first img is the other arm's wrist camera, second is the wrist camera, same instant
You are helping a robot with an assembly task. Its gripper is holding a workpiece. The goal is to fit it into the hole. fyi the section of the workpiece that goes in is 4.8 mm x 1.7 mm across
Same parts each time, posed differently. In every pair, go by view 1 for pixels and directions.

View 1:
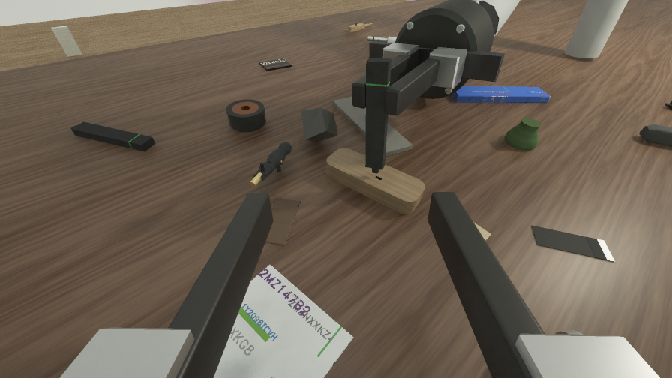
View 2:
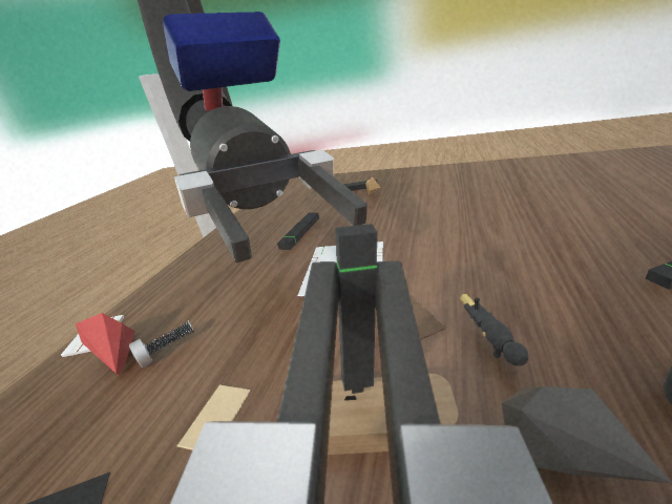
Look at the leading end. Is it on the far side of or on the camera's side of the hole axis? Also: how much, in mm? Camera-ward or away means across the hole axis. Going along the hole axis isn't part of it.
Far side, 1.0 mm
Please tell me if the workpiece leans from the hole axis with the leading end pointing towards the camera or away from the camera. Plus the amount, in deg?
Towards, 3°
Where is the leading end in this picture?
(375, 172)
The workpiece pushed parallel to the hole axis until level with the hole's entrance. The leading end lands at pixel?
(374, 176)
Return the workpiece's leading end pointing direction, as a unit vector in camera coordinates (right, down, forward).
[0.06, 0.77, 0.64]
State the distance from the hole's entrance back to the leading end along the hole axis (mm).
3.3 mm

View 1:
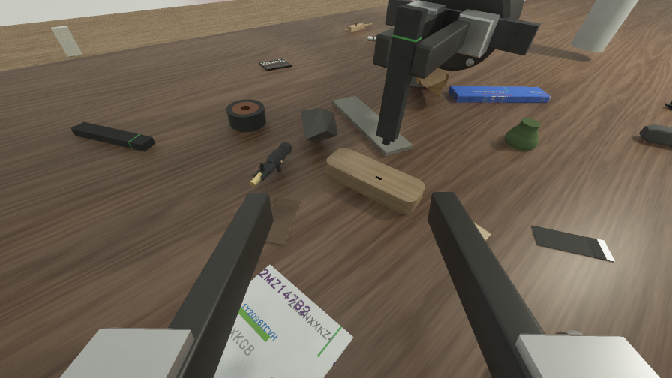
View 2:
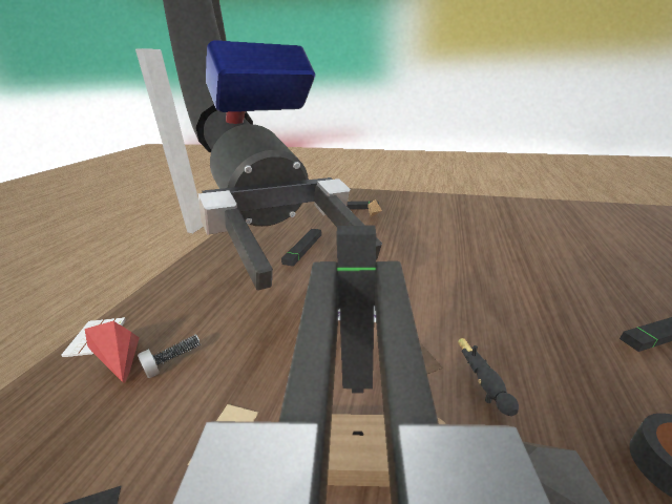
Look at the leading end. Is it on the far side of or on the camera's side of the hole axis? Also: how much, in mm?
0.0 mm
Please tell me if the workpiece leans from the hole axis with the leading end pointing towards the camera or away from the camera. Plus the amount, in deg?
0°
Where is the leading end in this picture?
(385, 144)
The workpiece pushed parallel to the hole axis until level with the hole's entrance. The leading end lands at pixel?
(378, 178)
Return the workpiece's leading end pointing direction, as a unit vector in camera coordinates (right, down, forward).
[-0.05, 0.72, 0.69]
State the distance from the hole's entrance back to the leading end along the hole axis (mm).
27.1 mm
